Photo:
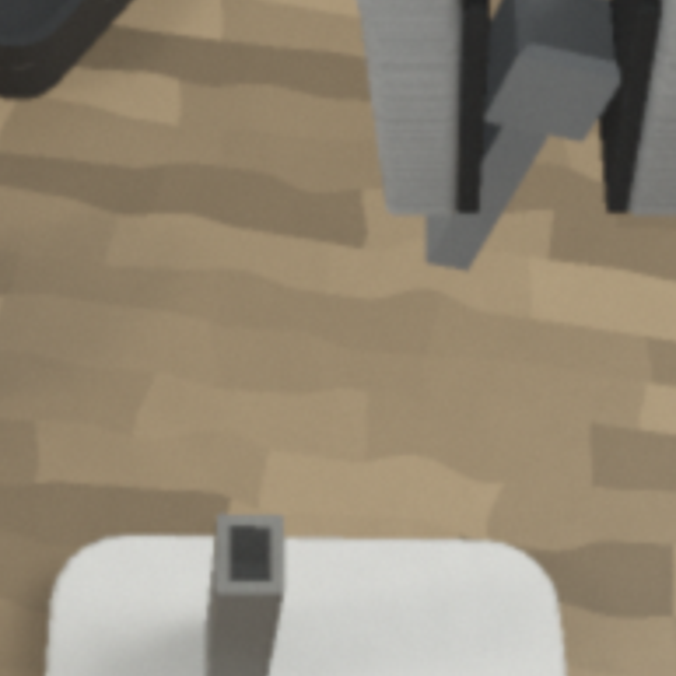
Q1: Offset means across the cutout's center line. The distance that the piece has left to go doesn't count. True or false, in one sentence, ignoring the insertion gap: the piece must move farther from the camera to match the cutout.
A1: False, it must not move farther from the camera.
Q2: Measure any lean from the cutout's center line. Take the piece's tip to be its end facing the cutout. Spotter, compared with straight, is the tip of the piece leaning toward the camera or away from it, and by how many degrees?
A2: Toward the camera, 2°
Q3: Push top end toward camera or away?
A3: toward
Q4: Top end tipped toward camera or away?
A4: away
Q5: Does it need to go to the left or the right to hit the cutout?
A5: left
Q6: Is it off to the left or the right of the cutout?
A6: right
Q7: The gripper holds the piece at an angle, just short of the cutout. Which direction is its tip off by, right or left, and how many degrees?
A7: Left, 10 degrees
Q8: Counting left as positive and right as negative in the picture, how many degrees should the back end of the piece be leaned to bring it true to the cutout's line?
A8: 10°
